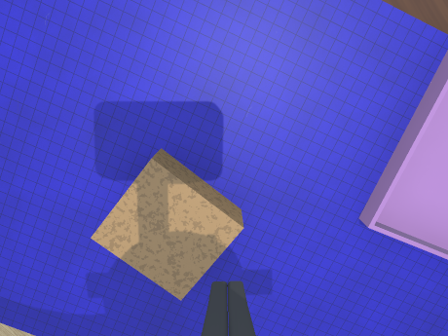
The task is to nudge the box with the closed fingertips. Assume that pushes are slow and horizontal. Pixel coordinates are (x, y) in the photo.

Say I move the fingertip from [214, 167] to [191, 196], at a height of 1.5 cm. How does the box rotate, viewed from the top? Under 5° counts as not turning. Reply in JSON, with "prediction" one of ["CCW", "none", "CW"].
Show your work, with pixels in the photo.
In the photo, it goes mostly down.
The center of mass is at [170, 222].
The push's line passes through the center of mass.
Pushing down, through the center of mass, slides it with almost no turn.
Answer: {"prediction": "none"}
